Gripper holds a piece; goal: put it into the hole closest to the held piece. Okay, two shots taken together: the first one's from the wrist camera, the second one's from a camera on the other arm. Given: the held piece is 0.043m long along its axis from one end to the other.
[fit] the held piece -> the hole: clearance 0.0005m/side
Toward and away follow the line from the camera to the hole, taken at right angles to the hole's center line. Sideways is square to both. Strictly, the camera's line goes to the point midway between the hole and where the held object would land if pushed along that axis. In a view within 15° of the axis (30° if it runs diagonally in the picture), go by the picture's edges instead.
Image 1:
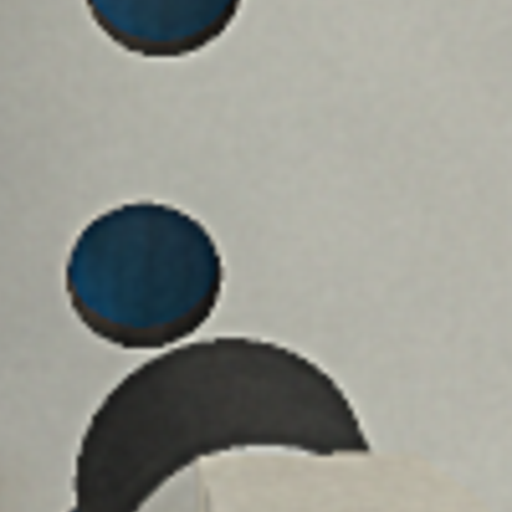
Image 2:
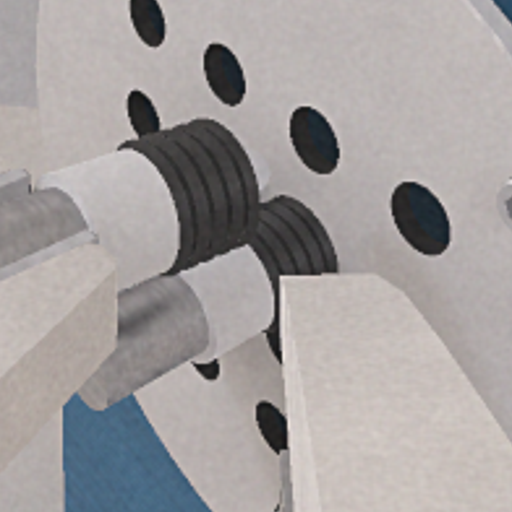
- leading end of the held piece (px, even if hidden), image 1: (203, 419)
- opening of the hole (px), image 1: (144, 276)
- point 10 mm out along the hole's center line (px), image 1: (149, 343)
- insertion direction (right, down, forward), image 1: [-0.03, -0.20, 0.98]
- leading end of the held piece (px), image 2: (258, 167)
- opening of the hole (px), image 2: (313, 140)
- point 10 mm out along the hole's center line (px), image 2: (256, 166)
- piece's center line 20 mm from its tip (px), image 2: (123, 217)
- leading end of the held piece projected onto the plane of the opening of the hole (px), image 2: (333, 133)
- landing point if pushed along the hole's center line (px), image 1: (192, 327)
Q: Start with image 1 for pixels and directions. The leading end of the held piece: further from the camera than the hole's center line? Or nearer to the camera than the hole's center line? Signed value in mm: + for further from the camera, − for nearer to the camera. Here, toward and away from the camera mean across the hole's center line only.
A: 3.7
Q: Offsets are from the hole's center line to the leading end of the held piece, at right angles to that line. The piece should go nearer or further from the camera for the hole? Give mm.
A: Nearer, 3.7 mm.
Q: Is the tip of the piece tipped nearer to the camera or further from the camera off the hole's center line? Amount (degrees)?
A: 0.8° nearer
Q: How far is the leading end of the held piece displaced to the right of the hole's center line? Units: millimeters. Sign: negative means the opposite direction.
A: 2.7
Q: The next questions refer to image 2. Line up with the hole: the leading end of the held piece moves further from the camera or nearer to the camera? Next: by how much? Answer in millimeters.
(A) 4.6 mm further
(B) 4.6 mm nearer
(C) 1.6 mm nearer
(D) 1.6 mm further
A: A
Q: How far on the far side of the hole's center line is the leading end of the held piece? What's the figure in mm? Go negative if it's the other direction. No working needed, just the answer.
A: -4.6
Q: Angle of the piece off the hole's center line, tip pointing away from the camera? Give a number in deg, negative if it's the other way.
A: 4.0
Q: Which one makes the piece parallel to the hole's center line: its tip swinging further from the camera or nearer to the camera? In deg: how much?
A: 4.0° nearer
